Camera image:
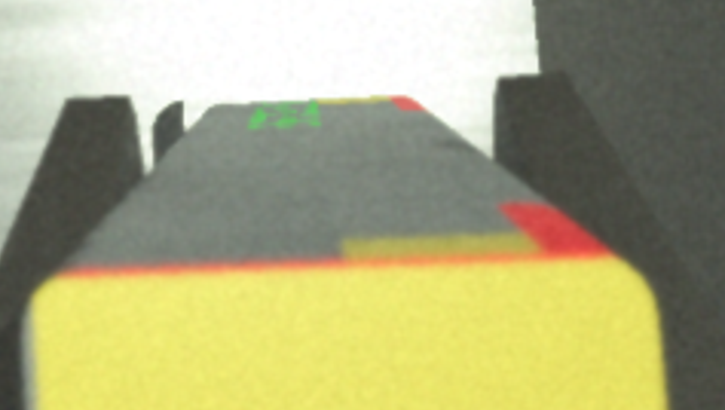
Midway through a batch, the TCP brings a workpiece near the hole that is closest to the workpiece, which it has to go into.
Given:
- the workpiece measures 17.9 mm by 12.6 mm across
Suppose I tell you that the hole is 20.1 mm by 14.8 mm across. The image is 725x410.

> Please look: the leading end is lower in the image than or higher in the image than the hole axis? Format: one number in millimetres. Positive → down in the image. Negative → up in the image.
-0.8
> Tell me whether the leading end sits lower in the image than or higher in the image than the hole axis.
Higher
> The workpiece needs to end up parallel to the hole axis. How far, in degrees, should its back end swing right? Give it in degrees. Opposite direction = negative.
-1
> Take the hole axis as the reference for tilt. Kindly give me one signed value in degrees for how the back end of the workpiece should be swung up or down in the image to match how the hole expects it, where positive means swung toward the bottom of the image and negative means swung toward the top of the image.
+2°
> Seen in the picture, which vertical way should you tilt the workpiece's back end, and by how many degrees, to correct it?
Down, 2°
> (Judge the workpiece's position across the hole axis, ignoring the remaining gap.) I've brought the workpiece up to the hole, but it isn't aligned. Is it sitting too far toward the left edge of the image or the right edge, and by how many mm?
The right edge, 2.9 mm
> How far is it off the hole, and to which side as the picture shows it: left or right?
2.9 mm to the right
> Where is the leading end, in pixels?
(315, 177)
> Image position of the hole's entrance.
(279, 186)
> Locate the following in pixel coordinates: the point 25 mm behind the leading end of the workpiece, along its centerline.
(319, 219)
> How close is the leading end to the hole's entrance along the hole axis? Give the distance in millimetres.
Hard to tell when looking along the axis: about 0 to 6 mm. A side view would settle it.
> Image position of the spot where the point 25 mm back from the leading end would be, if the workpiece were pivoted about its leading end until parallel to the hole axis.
(311, 230)
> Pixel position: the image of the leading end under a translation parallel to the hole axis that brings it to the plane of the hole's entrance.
(315, 176)
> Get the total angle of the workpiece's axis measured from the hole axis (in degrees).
2 deg
